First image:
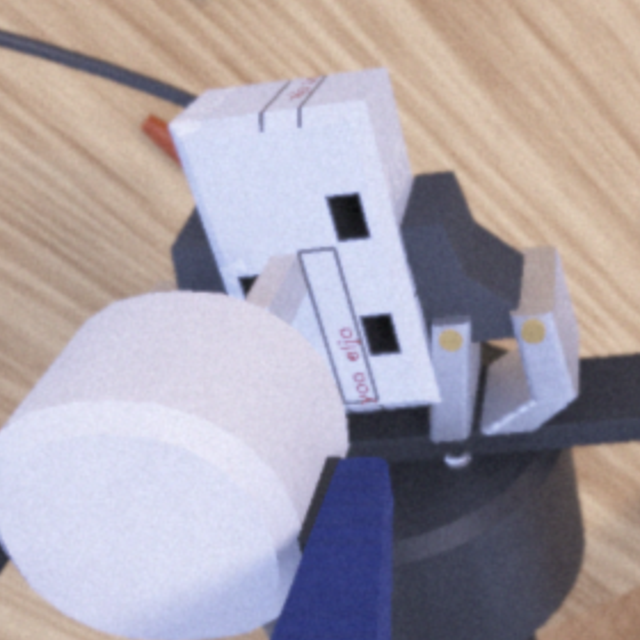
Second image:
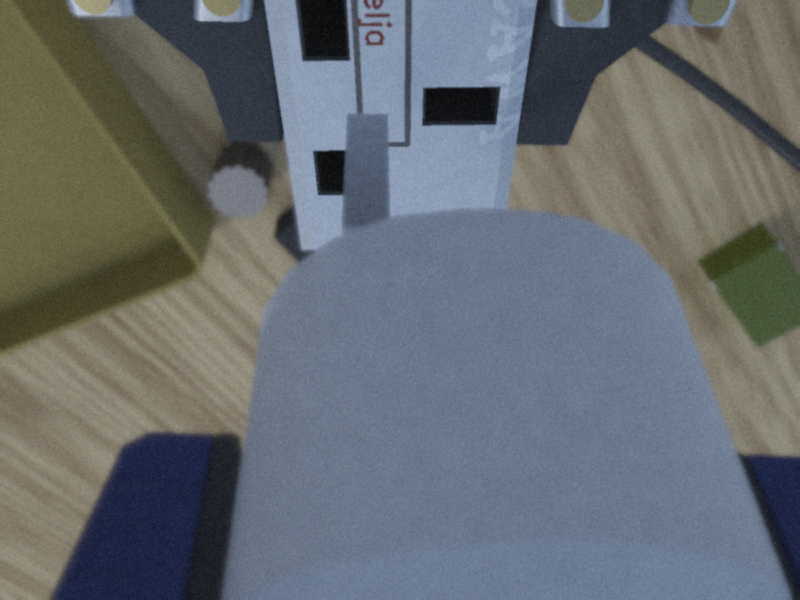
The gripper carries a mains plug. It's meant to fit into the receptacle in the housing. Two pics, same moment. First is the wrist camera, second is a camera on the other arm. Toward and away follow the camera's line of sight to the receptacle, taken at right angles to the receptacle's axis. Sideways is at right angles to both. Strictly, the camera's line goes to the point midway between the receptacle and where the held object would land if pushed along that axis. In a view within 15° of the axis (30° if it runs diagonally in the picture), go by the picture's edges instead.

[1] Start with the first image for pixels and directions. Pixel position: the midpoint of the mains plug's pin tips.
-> (249, 339)
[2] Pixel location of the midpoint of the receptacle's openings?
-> (311, 284)
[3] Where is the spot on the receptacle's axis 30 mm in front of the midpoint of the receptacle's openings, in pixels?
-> (265, 368)
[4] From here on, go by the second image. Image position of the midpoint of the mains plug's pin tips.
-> (450, 221)
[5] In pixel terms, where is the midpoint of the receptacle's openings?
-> (403, 107)
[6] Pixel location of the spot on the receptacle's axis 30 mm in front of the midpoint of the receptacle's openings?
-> (408, 278)
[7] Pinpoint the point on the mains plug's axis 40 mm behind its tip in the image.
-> (486, 565)
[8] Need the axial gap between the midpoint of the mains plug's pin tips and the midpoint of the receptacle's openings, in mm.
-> 21 mm
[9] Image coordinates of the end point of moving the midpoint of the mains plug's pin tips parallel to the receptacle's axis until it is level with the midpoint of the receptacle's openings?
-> (441, 111)
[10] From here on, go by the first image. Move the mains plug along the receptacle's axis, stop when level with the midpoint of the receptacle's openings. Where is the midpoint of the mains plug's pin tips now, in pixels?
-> (282, 284)
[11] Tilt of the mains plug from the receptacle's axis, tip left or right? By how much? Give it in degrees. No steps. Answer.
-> left, 2°
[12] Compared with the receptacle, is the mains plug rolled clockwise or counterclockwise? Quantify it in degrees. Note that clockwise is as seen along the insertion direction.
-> clockwise, 2°
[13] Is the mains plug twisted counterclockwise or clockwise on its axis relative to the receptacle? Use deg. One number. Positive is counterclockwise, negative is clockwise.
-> -2
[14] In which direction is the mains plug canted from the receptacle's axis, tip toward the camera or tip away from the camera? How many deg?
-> toward, 2°
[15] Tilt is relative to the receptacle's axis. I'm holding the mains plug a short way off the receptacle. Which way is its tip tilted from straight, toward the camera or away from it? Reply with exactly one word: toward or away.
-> toward
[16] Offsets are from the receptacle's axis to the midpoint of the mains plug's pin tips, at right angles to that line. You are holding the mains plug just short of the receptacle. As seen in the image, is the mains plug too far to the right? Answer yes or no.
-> No
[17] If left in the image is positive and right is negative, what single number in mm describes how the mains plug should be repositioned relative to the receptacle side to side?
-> -4 mm
